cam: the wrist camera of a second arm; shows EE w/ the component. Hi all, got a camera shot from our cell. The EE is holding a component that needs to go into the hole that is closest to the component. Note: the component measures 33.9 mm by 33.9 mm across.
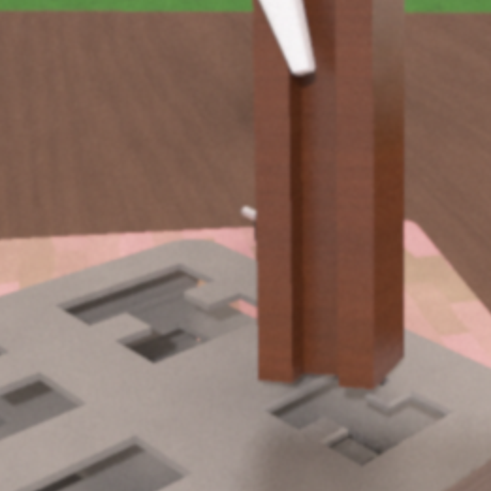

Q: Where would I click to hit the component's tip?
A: x=333, y=368

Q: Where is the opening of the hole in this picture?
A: x=357, y=409

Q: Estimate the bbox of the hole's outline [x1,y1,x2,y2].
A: [268, 368, 444, 457]

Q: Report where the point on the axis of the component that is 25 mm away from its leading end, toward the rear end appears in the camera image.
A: x=333, y=284

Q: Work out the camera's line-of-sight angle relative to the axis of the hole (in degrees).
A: 59

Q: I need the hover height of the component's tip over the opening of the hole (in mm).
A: 9

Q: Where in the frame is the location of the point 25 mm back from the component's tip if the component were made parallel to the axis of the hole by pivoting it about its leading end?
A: x=338, y=291

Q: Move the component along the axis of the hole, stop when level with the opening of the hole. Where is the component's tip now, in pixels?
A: x=332, y=396

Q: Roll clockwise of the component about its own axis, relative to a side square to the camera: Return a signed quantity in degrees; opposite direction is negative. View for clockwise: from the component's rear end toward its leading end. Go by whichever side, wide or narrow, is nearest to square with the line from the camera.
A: 18

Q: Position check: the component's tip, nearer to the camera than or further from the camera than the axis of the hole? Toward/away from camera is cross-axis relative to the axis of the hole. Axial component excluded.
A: further

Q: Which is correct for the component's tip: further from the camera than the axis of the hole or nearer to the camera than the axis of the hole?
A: further

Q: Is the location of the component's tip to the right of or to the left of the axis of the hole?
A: left

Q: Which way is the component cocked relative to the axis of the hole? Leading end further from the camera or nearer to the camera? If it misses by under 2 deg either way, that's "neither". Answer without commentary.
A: nearer

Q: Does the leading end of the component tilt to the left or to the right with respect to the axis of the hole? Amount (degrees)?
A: 4 deg right

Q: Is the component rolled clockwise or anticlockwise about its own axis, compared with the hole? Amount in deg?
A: 26 deg anticlockwise
